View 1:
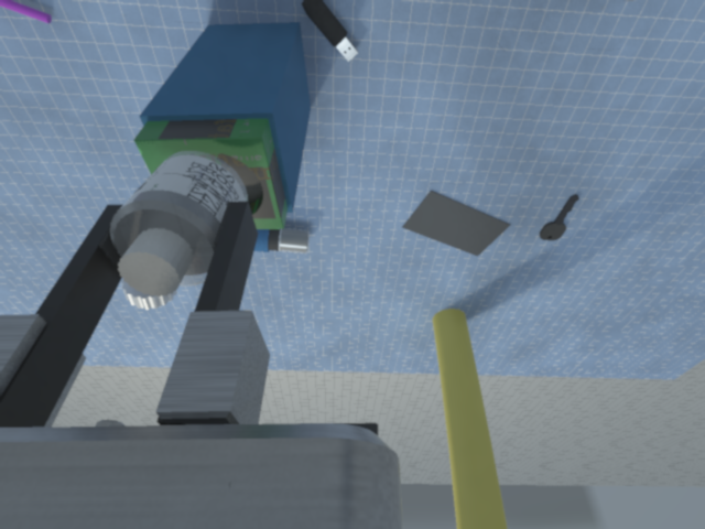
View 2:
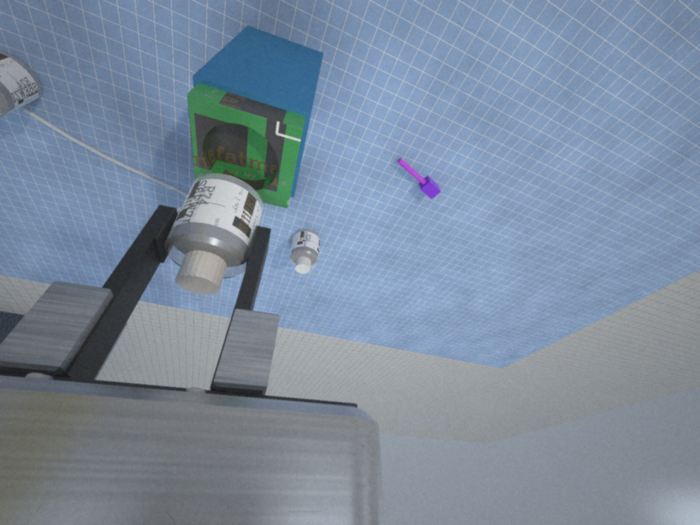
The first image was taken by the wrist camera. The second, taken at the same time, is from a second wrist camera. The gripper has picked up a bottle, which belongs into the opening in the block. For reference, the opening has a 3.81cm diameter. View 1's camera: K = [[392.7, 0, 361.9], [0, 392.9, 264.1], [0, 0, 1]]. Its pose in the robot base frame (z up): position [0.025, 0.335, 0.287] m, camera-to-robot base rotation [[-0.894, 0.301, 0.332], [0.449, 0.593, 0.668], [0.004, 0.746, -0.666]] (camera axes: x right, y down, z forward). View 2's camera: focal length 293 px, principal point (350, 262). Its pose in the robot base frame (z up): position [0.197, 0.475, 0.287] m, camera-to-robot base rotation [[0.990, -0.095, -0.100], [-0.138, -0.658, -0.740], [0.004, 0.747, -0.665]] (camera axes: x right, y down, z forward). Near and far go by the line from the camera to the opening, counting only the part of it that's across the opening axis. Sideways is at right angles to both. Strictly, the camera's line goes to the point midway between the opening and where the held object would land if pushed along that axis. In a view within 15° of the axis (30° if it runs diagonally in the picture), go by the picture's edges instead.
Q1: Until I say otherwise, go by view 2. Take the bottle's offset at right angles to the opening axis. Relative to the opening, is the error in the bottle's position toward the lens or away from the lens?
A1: Away from the lens
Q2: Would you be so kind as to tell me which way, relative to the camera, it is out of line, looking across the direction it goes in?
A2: Away from the camera
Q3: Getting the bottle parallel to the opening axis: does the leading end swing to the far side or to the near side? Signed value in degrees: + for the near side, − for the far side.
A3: -8.7
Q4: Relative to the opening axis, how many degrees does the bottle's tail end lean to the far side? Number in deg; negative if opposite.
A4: 8.7
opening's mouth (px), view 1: (220, 189)
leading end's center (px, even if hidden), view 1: (204, 190)
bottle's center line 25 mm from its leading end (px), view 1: (181, 225)
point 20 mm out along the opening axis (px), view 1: (208, 218)
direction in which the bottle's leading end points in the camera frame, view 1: [0.00, -0.63, 0.78]
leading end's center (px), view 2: (229, 197)
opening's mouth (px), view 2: (241, 160)
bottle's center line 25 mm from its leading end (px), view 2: (215, 235)
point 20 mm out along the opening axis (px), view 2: (231, 181)
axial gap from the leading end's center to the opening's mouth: 17 mm
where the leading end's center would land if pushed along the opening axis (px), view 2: (237, 179)
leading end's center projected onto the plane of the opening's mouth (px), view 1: (215, 165)
